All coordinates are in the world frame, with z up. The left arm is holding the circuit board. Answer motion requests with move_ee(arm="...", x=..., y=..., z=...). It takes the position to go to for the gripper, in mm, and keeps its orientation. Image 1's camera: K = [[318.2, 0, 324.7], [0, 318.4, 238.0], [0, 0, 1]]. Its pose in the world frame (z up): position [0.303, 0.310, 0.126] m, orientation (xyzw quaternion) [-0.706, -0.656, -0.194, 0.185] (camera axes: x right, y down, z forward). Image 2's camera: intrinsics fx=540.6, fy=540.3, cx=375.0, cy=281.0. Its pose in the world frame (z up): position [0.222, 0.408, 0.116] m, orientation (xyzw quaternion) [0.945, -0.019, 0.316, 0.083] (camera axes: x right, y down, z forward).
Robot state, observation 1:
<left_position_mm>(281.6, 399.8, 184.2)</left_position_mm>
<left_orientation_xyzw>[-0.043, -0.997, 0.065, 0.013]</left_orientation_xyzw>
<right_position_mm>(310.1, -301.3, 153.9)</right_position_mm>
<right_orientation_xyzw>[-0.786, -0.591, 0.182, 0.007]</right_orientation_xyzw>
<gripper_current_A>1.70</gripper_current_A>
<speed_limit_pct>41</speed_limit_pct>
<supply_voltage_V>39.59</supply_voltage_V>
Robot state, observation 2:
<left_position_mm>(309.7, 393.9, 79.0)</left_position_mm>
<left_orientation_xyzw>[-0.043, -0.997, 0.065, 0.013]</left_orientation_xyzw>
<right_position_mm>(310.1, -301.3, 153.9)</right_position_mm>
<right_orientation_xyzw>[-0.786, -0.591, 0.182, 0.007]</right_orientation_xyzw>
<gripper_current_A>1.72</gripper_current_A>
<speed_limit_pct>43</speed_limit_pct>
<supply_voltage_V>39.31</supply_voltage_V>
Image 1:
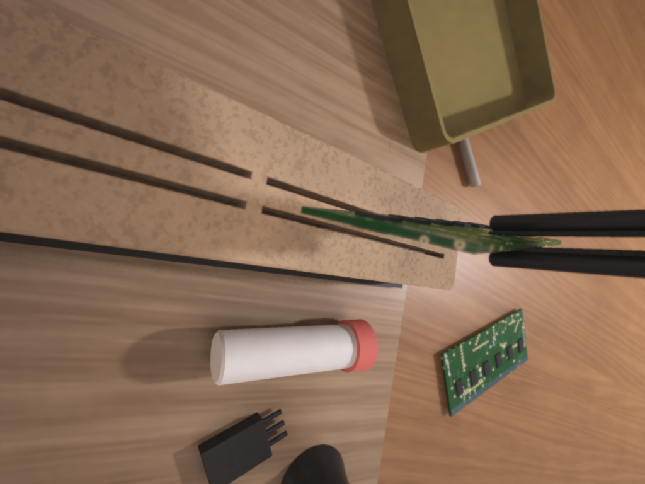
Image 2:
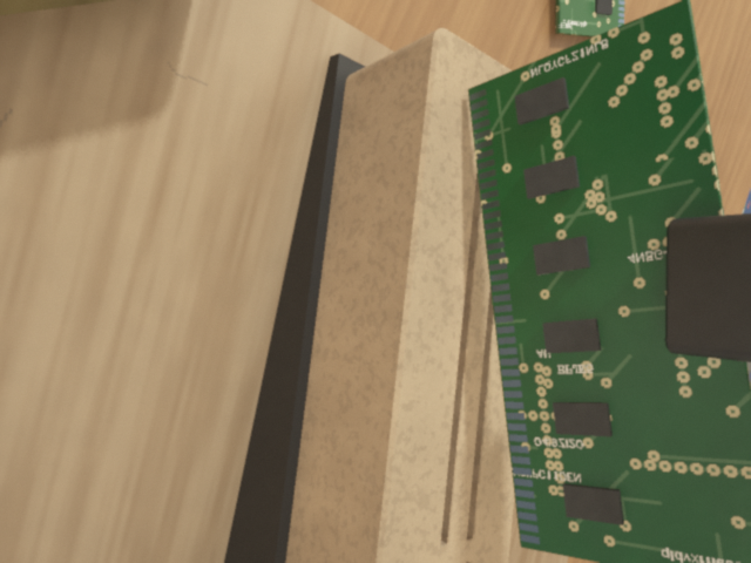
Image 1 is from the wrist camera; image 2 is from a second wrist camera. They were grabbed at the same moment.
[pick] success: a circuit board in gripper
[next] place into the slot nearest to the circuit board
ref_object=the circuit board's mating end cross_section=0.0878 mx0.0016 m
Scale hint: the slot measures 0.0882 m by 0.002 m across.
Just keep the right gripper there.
move_ee(arm="right", x=310.1, y=-301.3, z=153.9)
